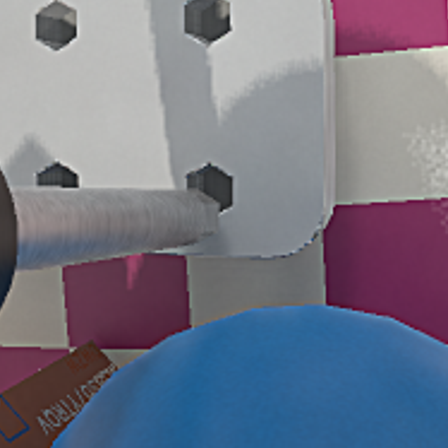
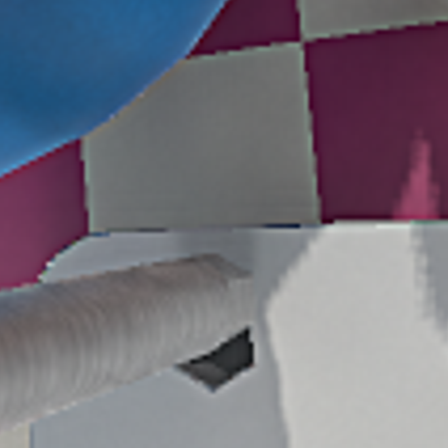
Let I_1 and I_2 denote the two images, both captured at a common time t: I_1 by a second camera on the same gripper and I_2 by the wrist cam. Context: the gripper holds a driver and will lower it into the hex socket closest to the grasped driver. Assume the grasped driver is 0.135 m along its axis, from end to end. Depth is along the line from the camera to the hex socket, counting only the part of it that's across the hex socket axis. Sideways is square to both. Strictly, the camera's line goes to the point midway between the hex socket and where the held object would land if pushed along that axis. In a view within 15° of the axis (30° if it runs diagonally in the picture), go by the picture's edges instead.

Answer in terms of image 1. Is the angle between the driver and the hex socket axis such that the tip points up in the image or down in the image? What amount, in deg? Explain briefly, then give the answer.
Tip at (197, 216)
50 mm back along its center line: (69, 226)
If it were straight, that would be at (80, 264)
The difference has a component of 39.6 px up in the image
At about 8.29 px/mm, that's 39.6 / 8.29 = 4.8 mm
Its rear end leans asin(4.8 / 50) = 6° that way, so its tip points down in the image
Answer: down, 6 degrees
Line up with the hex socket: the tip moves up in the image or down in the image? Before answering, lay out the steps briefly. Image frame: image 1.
Tip at (197, 216), hex socket at (208, 191)
Gap along the axis ≈ 2.3 mm
Pushed straight in, it lands at (201, 214)
Its miss has a component of 19.4 px down in the image
Scale that way ≈ 5.75 px/mm
Offset = 19.4 / 5.75 = 3.4 mm
Answer: up
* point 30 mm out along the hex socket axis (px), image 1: (151, 210)
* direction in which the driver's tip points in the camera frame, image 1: [0.43, 0.06, 0.90]
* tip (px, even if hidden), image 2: (216, 299)
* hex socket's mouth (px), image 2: (211, 340)
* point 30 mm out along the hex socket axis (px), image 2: (97, 345)
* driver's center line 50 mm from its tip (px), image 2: (14, 356)
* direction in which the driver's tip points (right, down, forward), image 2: [0.36, -0.12, 0.93]
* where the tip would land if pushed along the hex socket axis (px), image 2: (223, 299)
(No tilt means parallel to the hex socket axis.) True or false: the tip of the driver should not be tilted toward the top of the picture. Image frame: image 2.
True
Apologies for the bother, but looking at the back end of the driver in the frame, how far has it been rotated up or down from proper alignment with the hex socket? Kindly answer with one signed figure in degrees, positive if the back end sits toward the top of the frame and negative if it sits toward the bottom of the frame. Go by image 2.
-5°
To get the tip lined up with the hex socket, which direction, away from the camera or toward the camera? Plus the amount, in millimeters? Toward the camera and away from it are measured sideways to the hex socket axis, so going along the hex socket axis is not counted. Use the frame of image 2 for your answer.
away, 1.3 mm
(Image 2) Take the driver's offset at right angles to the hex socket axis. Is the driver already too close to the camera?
Yes
